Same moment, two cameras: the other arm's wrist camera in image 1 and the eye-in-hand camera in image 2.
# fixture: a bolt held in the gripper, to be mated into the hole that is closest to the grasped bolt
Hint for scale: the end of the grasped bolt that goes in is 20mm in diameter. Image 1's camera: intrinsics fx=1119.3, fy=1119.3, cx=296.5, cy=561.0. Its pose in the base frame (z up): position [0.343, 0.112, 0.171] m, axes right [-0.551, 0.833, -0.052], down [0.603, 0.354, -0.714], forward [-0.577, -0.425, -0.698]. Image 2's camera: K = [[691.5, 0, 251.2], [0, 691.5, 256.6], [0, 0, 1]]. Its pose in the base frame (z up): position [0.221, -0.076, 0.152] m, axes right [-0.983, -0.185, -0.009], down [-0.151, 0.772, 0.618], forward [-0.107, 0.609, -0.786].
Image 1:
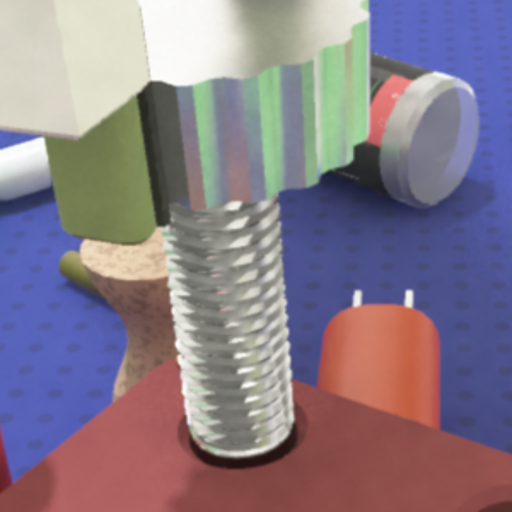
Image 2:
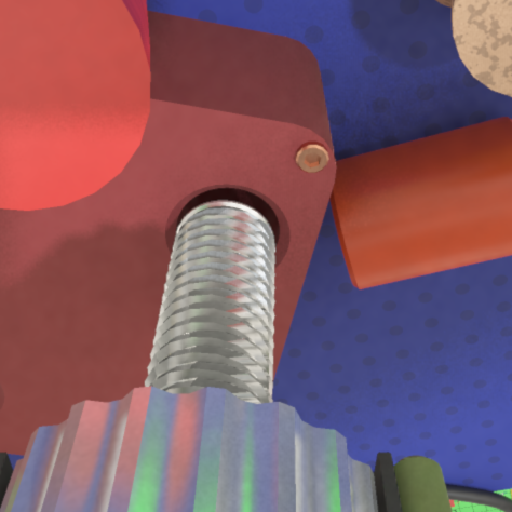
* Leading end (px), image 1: [241, 426]
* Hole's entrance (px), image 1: [242, 427]
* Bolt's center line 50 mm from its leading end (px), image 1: [215, 177]
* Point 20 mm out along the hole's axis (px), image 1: [232, 336]
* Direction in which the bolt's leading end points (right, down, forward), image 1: [0.04, 0.69, 0.72]
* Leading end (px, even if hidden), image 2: [225, 238]
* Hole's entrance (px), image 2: [227, 237]
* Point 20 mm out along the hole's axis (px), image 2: [223, 305]
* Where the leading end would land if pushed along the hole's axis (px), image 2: [225, 237]
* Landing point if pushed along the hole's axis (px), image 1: [241, 428]
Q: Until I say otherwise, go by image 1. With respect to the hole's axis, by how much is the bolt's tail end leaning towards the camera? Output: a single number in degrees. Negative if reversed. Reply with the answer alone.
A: +2
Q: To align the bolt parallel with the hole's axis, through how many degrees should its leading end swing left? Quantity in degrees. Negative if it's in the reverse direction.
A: 0
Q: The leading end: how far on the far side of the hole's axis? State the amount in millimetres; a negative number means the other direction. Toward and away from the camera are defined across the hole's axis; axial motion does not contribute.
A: -0.4
